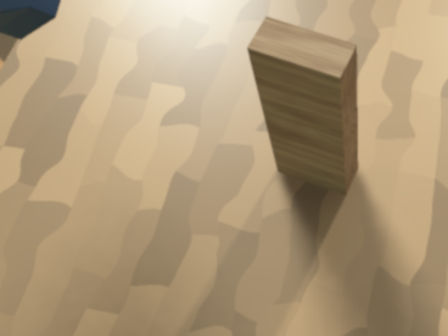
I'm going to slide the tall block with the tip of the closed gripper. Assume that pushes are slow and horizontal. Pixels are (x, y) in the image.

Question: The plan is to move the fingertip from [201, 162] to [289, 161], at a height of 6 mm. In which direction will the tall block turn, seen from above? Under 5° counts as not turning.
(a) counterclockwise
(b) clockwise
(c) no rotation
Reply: c
